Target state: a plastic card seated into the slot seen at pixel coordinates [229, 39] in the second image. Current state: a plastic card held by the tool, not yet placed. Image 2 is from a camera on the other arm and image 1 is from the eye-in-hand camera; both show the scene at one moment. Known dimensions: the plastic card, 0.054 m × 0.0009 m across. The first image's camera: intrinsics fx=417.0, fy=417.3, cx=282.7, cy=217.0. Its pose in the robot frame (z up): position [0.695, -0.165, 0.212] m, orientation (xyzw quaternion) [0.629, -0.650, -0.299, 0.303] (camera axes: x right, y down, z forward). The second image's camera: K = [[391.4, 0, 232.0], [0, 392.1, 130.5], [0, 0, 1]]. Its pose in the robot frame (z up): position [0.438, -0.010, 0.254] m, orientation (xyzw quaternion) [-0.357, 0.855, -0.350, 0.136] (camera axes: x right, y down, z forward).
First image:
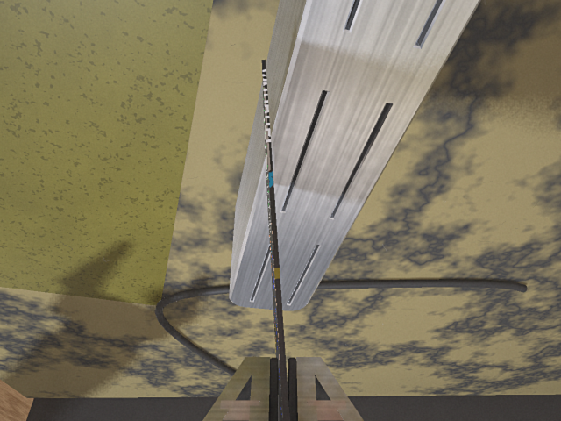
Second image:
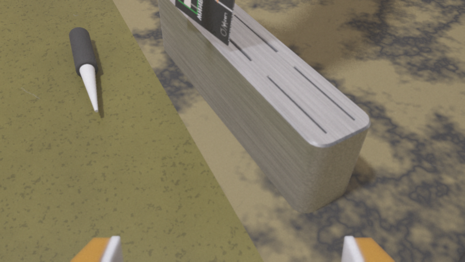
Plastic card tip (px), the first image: [266, 138]
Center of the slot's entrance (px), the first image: [301, 160]
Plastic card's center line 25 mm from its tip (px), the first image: [270, 208]
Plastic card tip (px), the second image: [200, 25]
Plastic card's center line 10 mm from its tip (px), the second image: [201, 11]
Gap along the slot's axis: 8 mm
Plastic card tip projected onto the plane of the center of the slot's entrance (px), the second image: [201, 35]
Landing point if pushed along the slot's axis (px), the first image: [266, 121]

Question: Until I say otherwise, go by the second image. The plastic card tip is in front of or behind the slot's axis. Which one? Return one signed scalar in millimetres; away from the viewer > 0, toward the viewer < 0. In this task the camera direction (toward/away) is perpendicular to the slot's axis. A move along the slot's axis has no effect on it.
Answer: +5

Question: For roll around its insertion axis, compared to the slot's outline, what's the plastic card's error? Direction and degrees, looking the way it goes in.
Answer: Counterclockwise 12.7°

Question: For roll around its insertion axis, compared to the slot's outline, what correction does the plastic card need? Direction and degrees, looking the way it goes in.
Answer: Clockwise 12.7°

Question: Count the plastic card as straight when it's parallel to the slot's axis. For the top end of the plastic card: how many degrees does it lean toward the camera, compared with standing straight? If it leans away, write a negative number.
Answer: +2.8°

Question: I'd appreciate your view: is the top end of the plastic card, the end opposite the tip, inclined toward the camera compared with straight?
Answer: Yes
